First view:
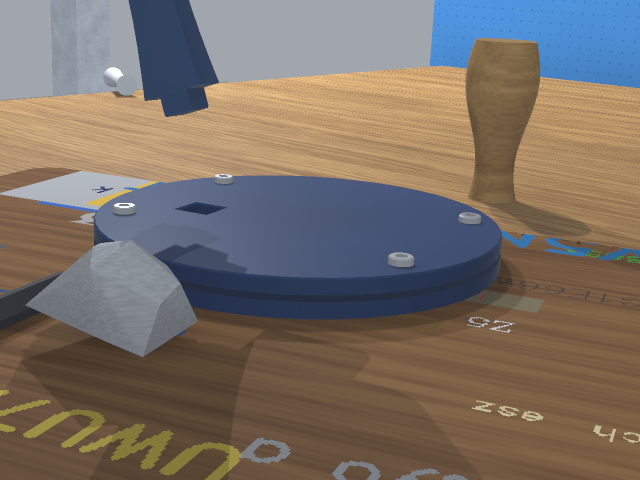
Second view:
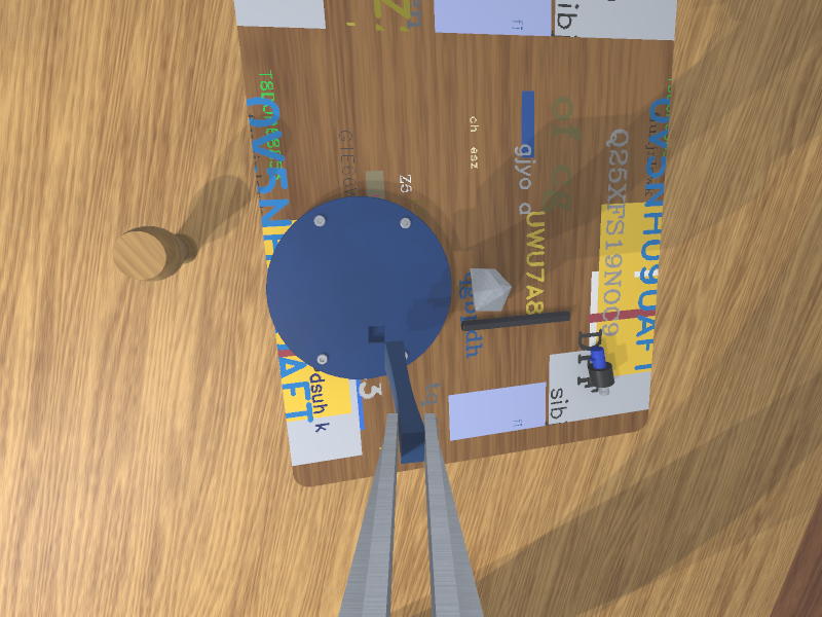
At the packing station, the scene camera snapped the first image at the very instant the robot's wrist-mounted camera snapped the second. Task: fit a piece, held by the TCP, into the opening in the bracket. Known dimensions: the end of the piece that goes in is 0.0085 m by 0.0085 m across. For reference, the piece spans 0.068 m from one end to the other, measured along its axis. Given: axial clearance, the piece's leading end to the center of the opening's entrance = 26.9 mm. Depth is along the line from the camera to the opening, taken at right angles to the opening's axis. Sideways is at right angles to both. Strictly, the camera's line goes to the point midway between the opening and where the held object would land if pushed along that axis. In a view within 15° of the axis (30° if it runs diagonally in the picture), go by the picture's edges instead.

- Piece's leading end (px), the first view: (187, 112)
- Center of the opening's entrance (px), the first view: (201, 208)
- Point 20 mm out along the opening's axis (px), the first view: (202, 136)
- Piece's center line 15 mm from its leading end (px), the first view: (172, 56)
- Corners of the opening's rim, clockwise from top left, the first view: (176, 209), (196, 202), (225, 207), (206, 214)
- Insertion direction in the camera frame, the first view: [-0.05, 0.96, 0.27]
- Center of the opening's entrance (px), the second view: (377, 334)
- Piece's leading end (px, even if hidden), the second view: (392, 348)
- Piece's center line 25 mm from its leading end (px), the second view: (398, 378)
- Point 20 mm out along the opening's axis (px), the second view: (381, 343)
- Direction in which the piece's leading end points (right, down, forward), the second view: [-0.16, -0.51, 0.85]
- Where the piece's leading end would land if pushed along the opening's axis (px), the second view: (385, 336)
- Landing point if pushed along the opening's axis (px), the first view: (186, 211)

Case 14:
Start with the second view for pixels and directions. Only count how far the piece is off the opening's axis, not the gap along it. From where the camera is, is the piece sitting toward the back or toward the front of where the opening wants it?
back

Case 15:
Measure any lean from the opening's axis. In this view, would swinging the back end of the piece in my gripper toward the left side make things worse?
Yes

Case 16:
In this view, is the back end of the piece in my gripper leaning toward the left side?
Yes

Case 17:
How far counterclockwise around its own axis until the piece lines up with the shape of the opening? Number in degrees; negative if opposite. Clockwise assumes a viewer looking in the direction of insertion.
-3

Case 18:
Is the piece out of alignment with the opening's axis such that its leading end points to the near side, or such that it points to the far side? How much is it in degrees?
Near side, 17 deg

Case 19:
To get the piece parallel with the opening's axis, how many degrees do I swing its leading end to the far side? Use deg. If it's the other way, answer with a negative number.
+17

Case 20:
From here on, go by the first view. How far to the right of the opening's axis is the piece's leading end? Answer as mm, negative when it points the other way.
-4

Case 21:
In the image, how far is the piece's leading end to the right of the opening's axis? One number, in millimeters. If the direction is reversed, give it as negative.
-4

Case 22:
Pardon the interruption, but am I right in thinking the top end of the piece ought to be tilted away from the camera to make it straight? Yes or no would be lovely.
No

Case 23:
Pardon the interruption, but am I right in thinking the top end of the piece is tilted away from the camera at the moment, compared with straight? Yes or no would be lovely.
Yes

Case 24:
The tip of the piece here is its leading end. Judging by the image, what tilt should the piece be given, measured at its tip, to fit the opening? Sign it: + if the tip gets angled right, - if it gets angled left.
-15°

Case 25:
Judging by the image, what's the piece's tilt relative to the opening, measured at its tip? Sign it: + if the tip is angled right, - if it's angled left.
15°
